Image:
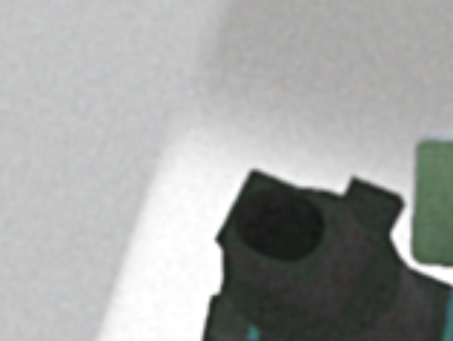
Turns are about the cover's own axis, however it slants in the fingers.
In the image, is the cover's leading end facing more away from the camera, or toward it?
toward
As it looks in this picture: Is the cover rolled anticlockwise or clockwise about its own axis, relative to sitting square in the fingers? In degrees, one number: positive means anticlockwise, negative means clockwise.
-17
